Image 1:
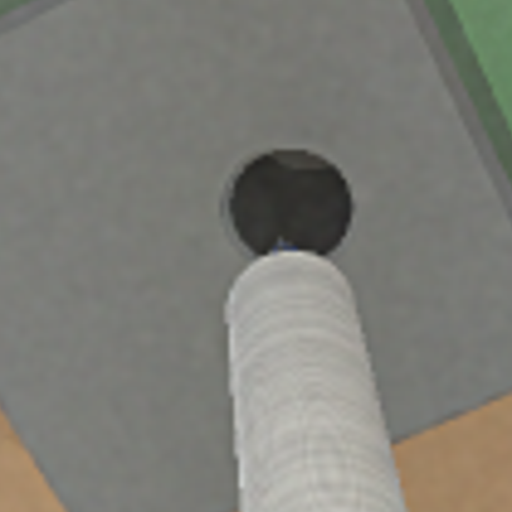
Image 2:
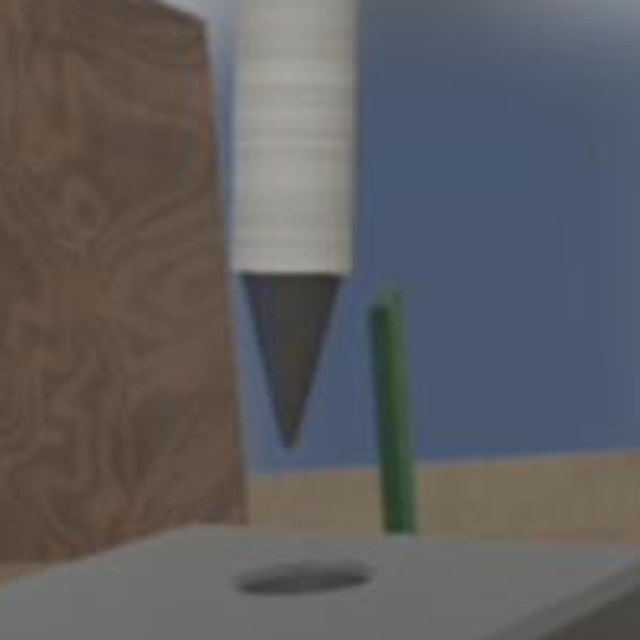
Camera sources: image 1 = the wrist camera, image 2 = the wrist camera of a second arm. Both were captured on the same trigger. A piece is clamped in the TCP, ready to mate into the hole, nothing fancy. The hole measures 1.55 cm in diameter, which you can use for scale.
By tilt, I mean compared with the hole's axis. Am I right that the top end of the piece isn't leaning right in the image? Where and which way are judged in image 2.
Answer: No
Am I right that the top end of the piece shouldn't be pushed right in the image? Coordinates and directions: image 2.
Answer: Yes
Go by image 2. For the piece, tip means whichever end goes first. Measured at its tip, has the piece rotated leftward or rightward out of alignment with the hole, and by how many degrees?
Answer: Leftward, 5.8°
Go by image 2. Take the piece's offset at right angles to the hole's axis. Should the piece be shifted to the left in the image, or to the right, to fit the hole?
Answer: It should be shifted to the right.
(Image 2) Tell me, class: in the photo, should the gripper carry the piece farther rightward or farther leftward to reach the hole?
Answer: It should carry it farther rightward.
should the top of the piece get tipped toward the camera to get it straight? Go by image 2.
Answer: yes
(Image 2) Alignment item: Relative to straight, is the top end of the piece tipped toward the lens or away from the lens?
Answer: The top end is tipped 3.4° away from the lens.
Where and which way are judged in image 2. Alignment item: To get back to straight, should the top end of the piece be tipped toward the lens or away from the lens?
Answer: The top end should be tipped 3.4° toward the lens.
